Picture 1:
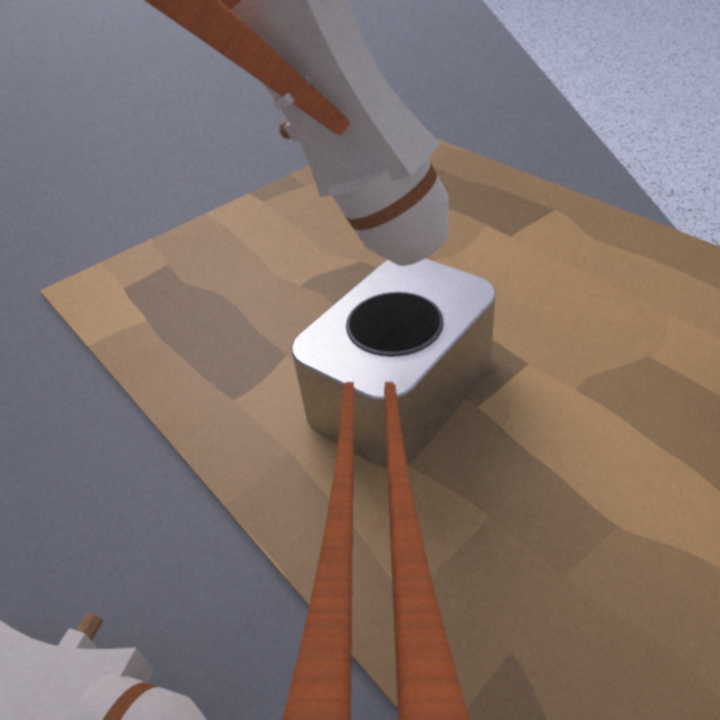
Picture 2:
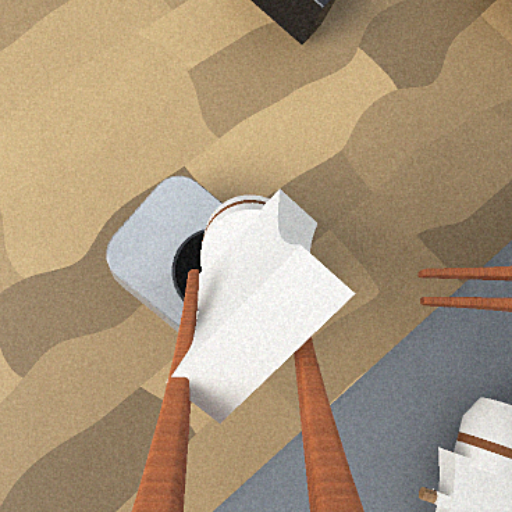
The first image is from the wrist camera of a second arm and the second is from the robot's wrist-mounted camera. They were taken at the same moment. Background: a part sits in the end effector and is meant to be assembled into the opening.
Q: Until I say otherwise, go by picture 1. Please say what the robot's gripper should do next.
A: Swing the part's rear end 26° right and 8° towards the camera, pivoting on its tip. Move the part 10.6 mm left and 6.2 mm away from the camera. Then guide it straight in.
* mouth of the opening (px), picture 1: [394, 321]
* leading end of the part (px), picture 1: [420, 246]
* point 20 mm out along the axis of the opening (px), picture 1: [391, 277]
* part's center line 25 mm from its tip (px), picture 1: [382, 182]
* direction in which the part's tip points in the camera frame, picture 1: [0.52, 0.71, 0.48]
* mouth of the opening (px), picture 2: [216, 271]
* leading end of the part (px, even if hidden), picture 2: [248, 231]
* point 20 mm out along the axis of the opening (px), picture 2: [223, 265]
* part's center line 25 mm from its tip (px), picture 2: [250, 252]
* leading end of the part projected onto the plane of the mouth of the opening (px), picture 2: [232, 246]
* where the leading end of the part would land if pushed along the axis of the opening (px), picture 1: [423, 330]
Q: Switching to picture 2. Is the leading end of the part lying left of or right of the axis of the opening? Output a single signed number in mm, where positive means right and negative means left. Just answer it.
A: 6.7
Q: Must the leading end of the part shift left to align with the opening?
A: yes
